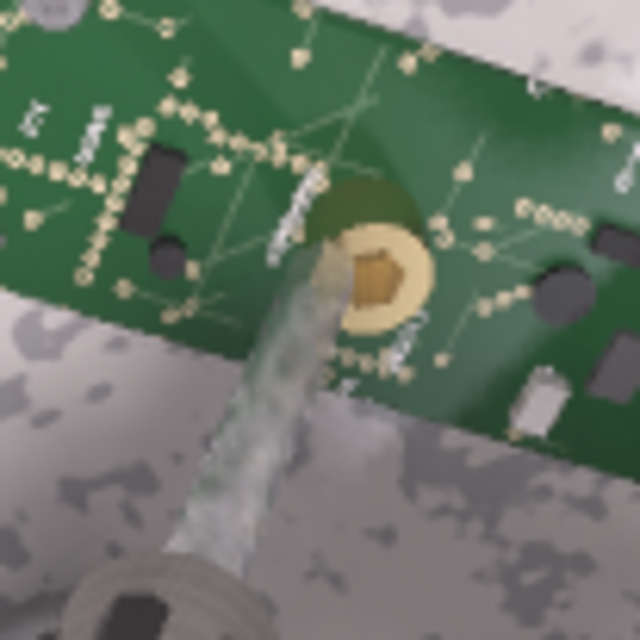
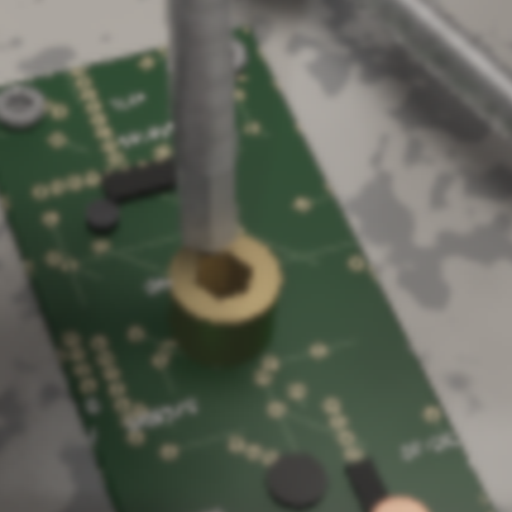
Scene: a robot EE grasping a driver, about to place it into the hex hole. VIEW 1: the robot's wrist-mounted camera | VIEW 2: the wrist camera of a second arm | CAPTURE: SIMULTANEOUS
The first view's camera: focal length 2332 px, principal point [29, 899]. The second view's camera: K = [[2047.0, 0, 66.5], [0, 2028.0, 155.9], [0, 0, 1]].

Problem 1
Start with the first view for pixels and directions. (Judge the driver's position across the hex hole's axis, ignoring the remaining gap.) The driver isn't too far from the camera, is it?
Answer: No, it isn't.

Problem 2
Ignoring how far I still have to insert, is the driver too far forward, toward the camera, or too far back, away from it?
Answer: It's too far forward.

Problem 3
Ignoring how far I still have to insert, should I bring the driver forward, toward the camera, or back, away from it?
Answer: I should bring it back.

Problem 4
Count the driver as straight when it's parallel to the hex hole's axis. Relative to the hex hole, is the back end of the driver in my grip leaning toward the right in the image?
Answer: No

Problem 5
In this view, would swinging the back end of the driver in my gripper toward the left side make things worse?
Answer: Yes

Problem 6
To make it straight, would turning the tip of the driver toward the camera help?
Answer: Yes

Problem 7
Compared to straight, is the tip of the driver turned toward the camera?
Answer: No

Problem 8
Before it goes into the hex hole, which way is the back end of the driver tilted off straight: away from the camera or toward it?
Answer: The back end is tilted 10° toward the camera.

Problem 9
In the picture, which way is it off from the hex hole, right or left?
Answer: left

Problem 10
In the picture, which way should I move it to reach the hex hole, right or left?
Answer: right

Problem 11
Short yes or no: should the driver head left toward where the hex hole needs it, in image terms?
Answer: No

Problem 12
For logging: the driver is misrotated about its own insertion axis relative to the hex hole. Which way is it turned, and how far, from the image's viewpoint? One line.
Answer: counterclockwise 19 degrees

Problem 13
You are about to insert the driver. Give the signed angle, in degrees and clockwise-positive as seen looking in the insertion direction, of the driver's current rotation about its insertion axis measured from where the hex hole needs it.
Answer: -19°

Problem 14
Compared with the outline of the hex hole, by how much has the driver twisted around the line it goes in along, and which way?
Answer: Anticlockwise, 19°.
